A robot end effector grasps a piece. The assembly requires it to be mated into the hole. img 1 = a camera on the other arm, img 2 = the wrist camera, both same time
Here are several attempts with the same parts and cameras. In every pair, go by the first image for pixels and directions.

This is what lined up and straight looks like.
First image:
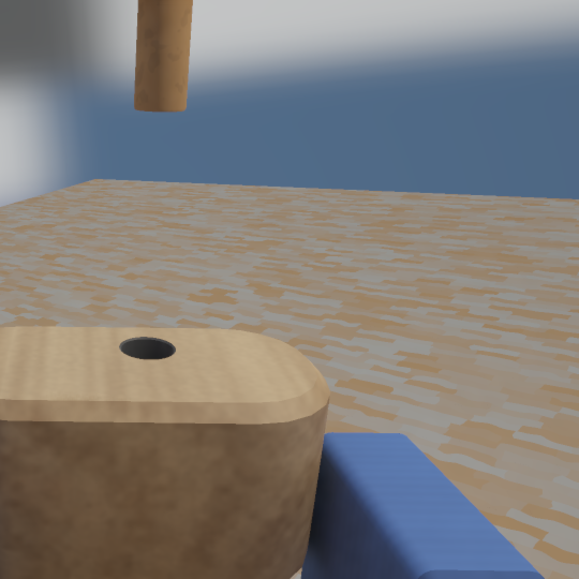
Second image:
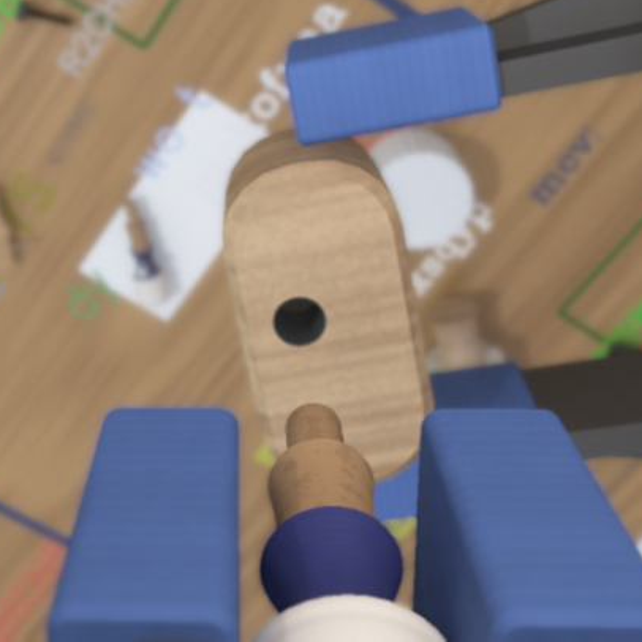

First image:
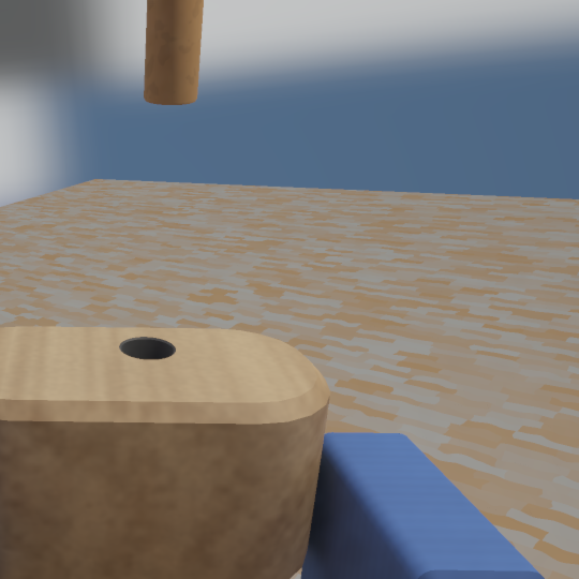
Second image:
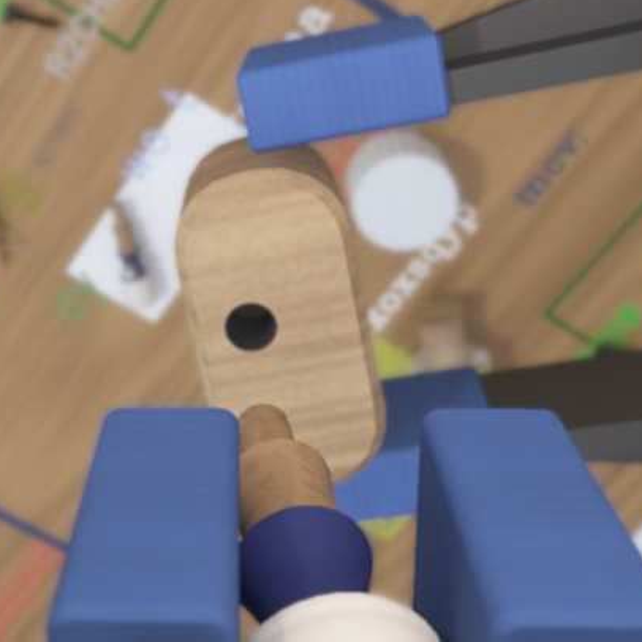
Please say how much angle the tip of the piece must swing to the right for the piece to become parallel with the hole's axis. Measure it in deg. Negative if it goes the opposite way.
-0.3
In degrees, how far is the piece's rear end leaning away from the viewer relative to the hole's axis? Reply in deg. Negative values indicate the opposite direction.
-7.1

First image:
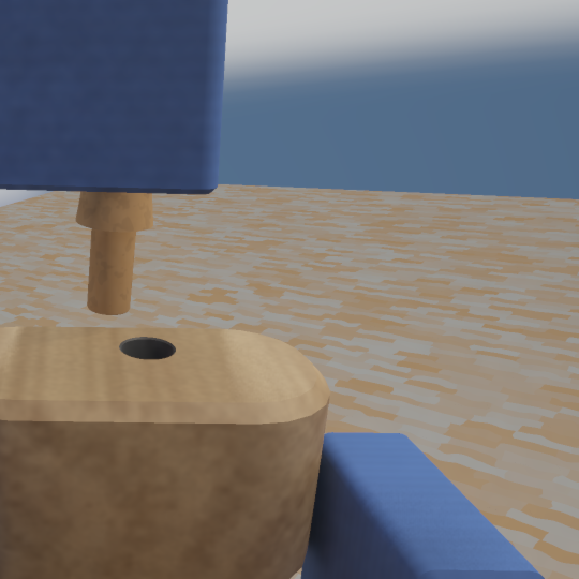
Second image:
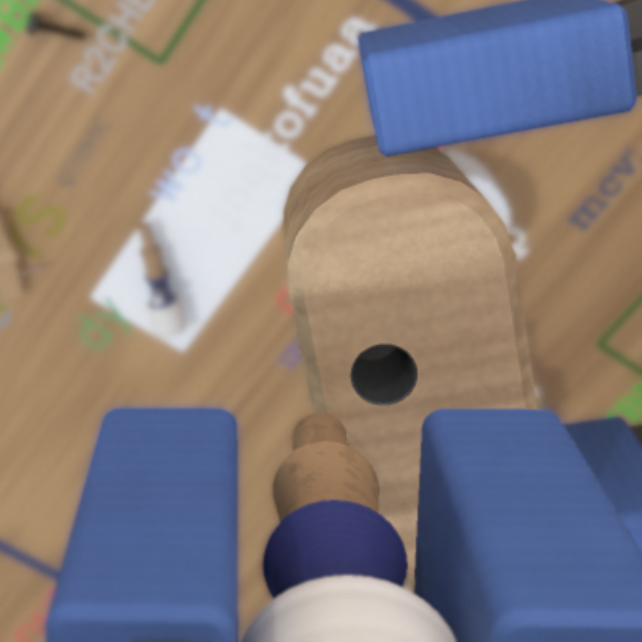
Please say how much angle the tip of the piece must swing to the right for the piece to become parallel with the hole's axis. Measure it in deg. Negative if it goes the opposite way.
2.1
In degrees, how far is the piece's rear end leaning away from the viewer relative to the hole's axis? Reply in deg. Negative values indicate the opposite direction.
0.3

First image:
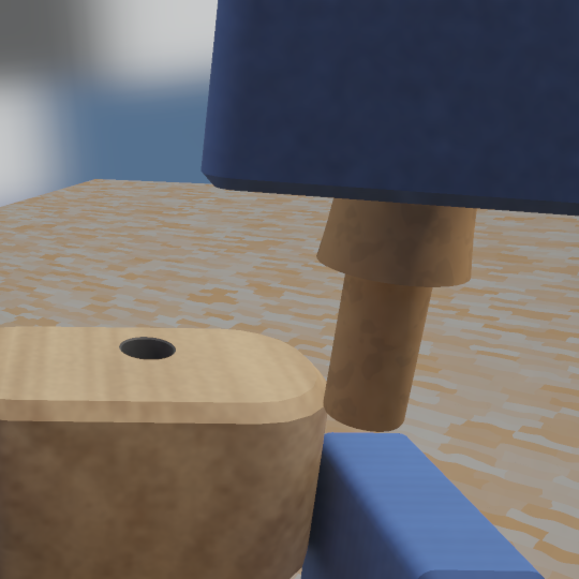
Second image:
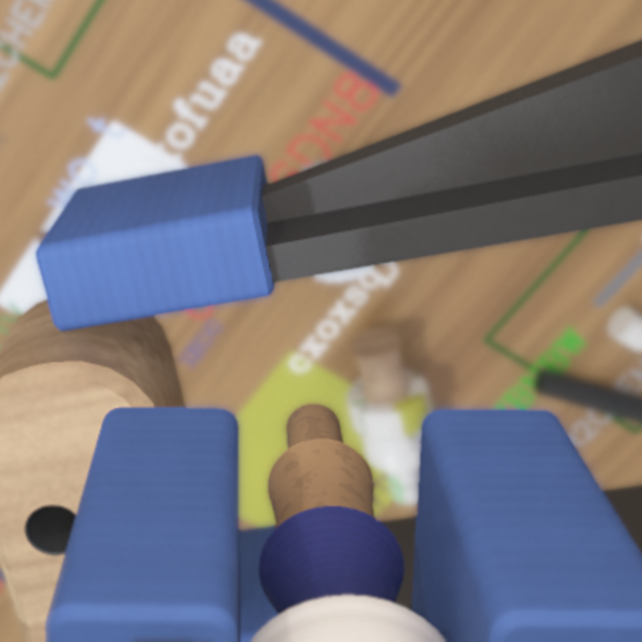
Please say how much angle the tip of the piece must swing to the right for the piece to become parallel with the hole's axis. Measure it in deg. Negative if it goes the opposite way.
1.4
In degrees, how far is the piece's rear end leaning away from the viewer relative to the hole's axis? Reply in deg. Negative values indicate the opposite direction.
1.4

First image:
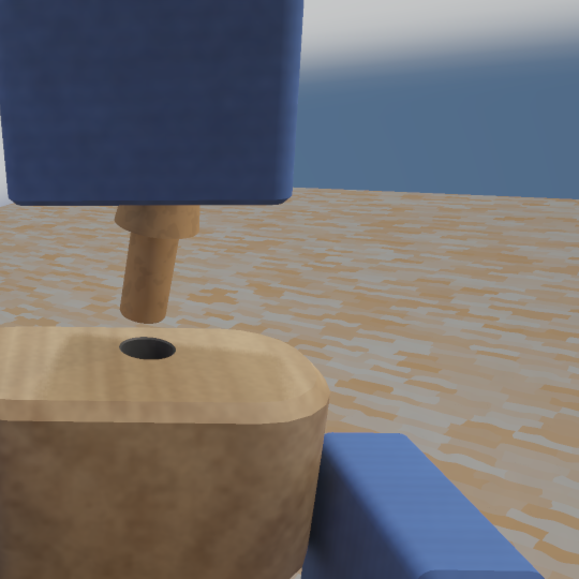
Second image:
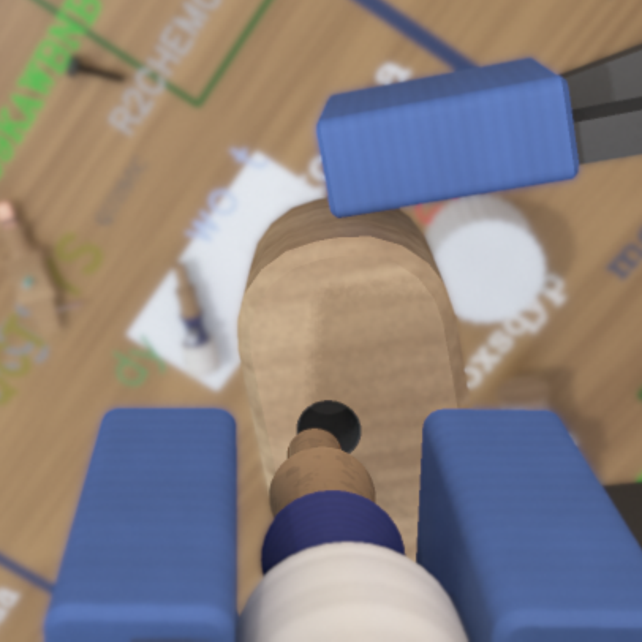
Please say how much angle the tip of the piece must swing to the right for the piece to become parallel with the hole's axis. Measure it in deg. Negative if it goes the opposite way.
5.6
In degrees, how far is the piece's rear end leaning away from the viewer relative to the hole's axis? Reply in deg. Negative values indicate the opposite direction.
-4.1
